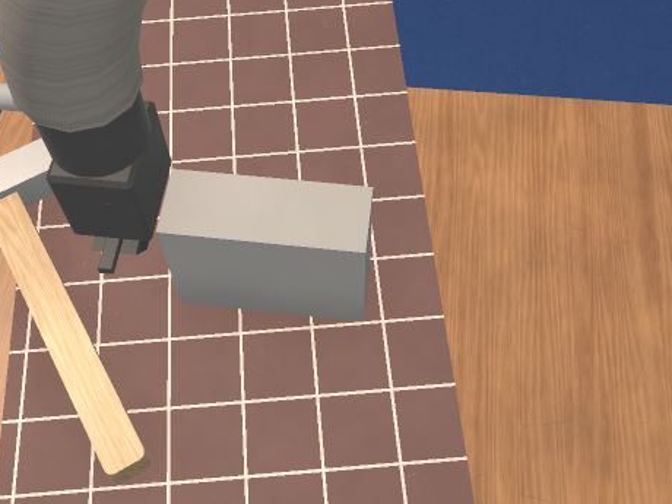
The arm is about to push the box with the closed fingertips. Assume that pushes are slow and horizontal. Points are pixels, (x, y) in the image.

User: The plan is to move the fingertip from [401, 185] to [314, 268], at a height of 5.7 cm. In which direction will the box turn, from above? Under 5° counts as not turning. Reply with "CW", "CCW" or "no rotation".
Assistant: CW
